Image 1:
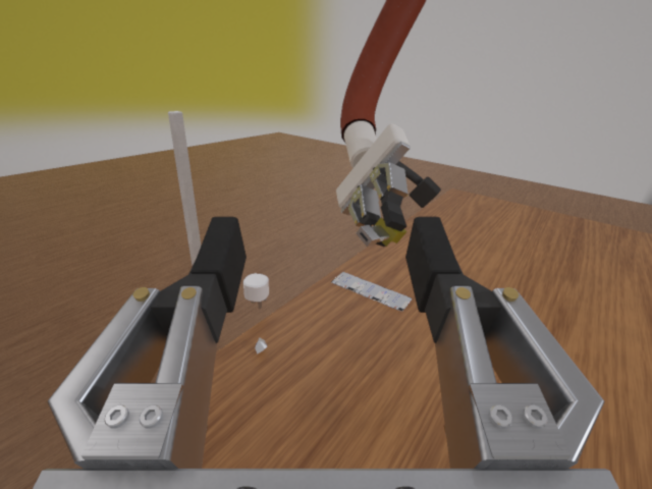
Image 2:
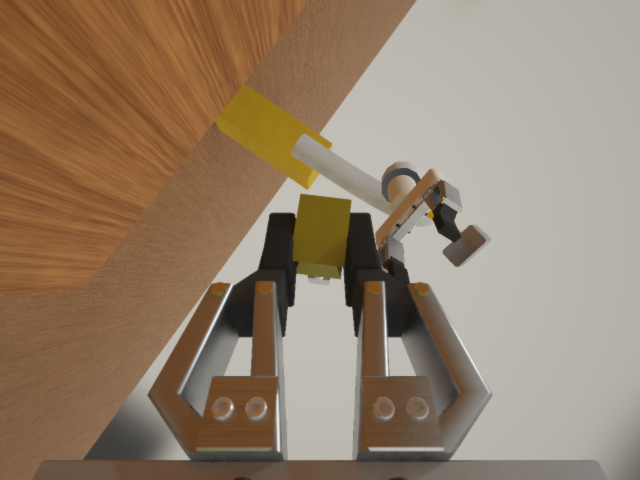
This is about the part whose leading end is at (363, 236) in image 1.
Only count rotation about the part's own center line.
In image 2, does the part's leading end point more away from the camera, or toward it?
away
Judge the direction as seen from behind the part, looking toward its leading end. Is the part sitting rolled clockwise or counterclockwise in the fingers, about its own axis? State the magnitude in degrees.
7° clockwise
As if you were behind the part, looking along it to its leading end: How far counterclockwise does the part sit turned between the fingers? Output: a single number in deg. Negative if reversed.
-7
